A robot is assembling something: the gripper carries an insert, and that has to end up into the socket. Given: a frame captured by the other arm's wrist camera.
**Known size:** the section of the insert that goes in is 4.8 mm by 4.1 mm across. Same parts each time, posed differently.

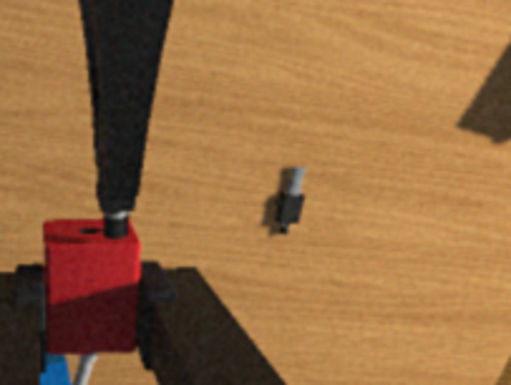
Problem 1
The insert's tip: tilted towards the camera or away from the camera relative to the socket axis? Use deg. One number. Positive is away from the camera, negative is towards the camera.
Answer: 1
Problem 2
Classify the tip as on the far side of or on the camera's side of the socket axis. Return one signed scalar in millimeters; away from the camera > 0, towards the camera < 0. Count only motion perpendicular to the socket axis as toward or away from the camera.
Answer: -8.9
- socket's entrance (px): (89, 230)
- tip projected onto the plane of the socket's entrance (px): (113, 245)

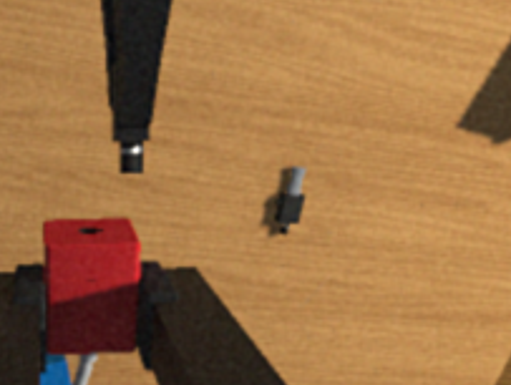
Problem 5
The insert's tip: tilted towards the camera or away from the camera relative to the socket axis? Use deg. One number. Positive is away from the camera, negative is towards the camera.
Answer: -10
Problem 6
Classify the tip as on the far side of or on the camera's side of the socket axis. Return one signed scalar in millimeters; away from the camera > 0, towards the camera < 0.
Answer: 4.3
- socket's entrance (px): (89, 230)
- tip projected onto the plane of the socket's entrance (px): (127, 224)

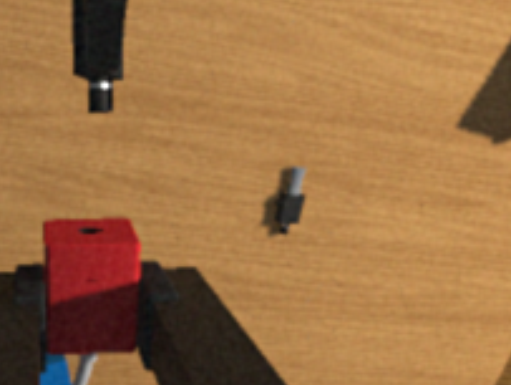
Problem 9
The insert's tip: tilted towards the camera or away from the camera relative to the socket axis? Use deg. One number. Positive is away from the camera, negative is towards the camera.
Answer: -15
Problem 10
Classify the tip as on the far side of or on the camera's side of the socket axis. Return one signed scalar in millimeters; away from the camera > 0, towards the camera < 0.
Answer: -0.9
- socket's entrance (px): (89, 230)
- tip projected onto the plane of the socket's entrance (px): (97, 232)
